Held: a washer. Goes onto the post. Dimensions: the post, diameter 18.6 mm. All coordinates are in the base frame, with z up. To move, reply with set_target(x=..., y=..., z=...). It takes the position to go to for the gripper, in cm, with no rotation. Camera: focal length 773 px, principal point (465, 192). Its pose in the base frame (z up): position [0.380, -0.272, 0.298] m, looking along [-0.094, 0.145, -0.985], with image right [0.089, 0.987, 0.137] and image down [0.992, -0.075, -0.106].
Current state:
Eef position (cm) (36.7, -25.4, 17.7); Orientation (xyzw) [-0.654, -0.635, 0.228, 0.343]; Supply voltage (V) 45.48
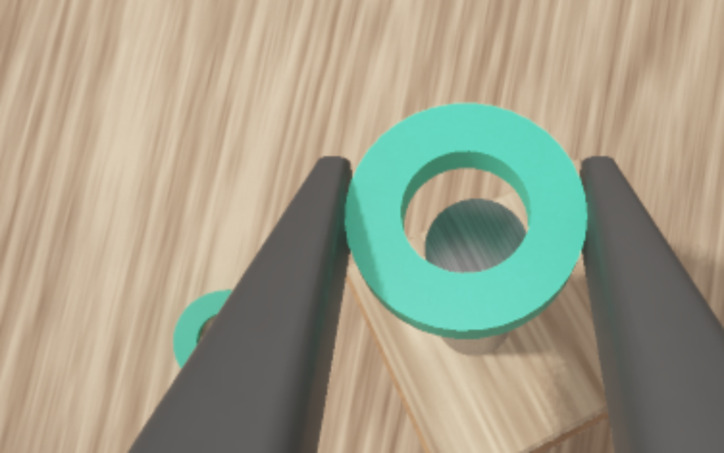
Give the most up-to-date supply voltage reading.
45.48 V
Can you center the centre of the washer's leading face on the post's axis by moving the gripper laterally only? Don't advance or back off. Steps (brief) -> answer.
Now at (36.7, -25.4, 17.7)
Move by (-0.2, 0.2, 0.0)
x: 36.7 - 0.2 = 36.5
y: -25.4 + 0.2 = -25.2
z: 17.7 + 0.0 = 17.7
=> set_target(x=36.5, y=-25.2, z=17.7)
